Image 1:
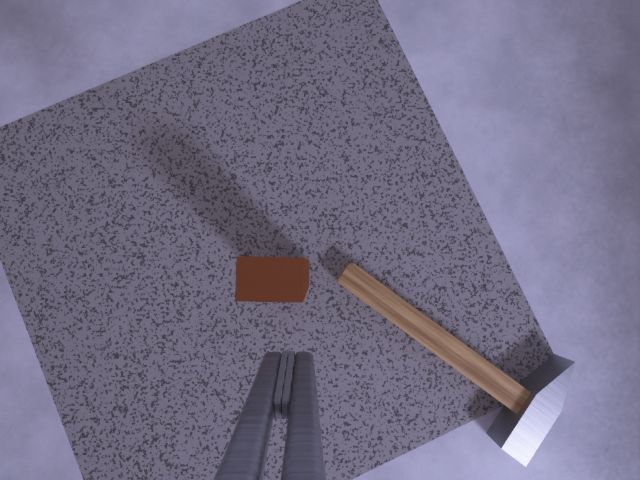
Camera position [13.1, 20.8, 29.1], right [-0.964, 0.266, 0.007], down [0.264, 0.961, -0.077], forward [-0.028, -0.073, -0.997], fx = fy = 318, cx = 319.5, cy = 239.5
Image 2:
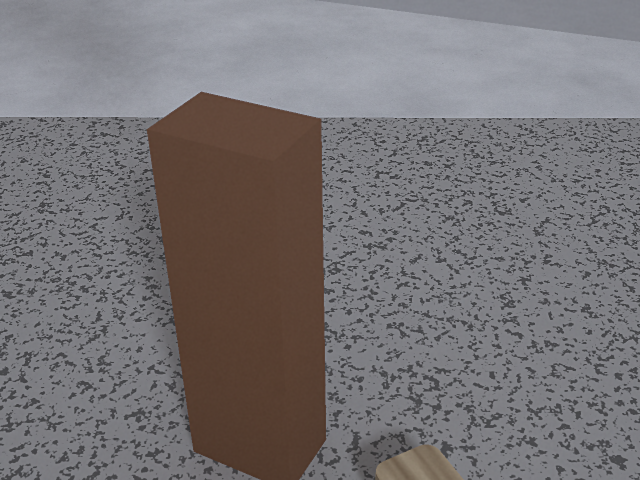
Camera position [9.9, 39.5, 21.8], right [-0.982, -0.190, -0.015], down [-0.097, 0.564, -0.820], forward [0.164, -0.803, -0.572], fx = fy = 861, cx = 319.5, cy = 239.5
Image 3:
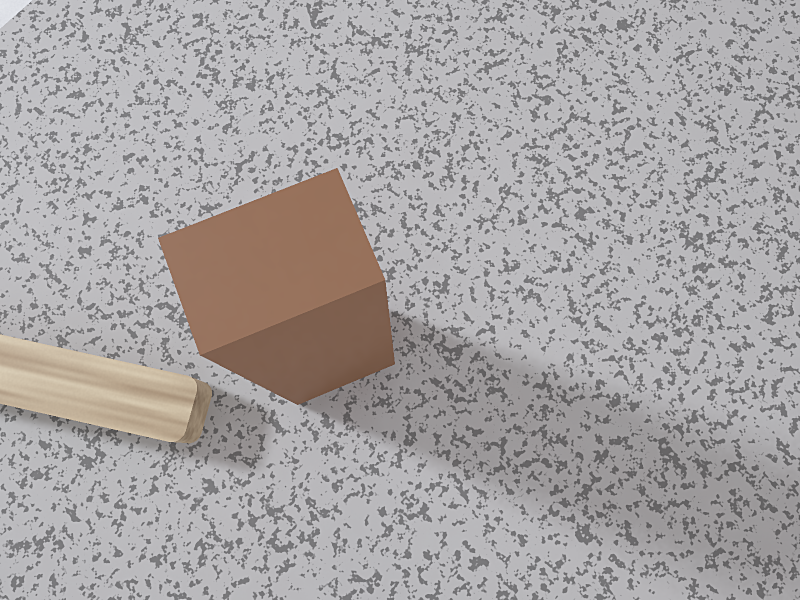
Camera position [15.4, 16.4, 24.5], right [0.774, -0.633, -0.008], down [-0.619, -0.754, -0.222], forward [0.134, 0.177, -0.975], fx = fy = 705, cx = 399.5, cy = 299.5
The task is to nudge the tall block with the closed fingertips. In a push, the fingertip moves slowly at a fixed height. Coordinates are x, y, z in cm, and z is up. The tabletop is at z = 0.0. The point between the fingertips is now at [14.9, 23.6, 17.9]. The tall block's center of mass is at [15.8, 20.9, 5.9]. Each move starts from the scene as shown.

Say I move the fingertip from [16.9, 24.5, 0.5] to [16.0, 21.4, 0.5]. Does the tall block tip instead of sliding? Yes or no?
No

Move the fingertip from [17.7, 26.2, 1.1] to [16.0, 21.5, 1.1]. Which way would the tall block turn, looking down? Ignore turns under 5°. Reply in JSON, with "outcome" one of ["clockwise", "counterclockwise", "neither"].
{"outcome": "neither"}

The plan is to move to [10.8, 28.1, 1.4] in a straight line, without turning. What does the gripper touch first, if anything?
Nothing
